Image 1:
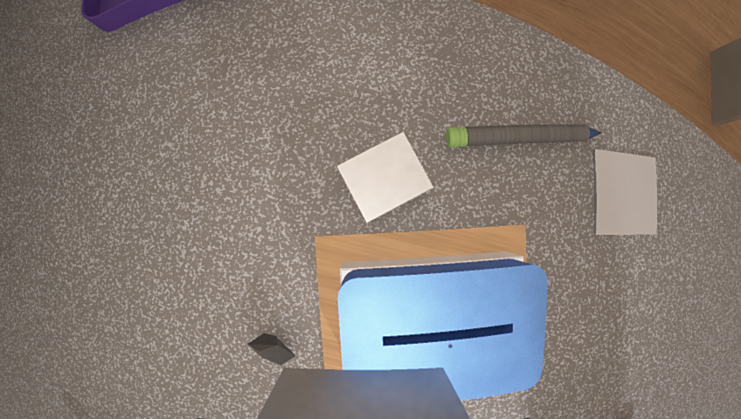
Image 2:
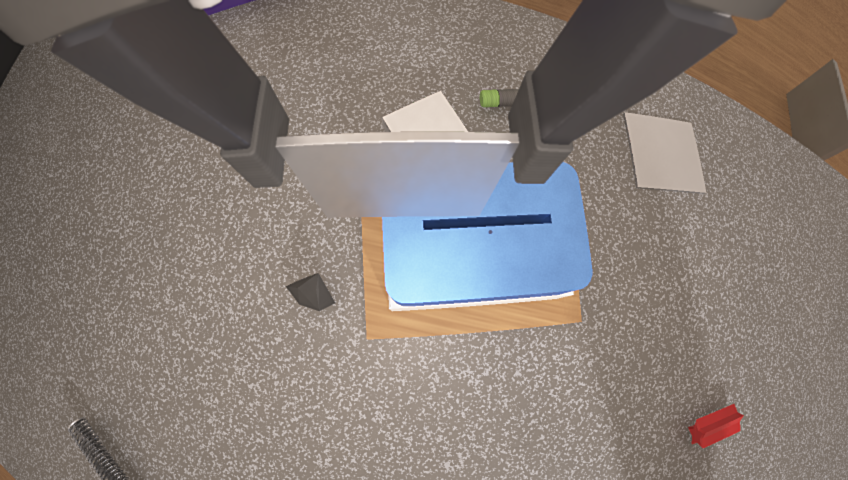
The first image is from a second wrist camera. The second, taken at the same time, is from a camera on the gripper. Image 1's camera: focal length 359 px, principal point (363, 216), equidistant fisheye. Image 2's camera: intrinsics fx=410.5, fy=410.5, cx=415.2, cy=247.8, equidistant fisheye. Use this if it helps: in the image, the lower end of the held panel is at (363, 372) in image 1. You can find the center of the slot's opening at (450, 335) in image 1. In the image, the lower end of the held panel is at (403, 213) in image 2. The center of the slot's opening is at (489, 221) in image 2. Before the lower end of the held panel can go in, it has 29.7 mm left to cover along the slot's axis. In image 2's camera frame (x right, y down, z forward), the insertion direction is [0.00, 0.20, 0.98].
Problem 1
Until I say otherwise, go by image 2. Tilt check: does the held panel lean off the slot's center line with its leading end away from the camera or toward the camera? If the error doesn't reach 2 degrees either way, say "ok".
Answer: ok

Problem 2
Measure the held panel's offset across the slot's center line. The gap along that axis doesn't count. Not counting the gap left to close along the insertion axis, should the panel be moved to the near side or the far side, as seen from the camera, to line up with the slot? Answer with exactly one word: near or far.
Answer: far

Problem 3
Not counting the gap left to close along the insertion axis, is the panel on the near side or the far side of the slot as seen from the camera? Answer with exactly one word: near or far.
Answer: near

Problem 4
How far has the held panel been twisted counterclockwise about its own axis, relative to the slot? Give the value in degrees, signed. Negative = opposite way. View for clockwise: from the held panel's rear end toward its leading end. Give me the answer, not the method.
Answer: -3

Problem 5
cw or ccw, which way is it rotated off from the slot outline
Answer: cw
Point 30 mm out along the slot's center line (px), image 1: (467, 359)
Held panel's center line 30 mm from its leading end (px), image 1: (363, 411)
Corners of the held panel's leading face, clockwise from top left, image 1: (284, 367), (442, 367), (442, 373), (284, 373)
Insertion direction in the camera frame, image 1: [0.00, 0.00, 1.00]
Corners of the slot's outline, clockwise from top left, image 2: (422, 220), (550, 213), (552, 223), (423, 230)
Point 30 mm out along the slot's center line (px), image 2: (501, 202)
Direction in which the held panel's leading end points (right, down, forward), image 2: [0.00, 0.20, 0.98]
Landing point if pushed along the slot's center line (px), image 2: (404, 230)
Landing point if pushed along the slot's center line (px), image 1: (363, 346)

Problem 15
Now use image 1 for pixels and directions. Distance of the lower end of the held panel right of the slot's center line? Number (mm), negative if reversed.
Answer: -40.3

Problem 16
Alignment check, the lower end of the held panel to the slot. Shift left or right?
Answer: Right
